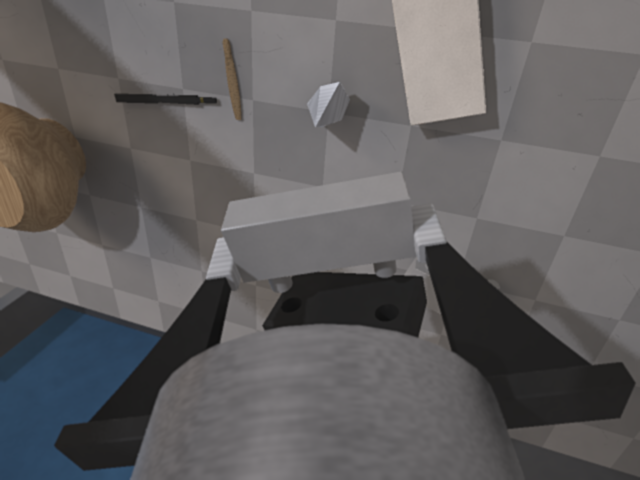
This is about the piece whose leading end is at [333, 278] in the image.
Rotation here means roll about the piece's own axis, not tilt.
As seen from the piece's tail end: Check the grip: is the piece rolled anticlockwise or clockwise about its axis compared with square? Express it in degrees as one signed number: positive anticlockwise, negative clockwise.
0

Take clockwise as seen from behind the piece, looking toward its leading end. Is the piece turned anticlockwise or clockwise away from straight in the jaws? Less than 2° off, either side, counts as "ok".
ok
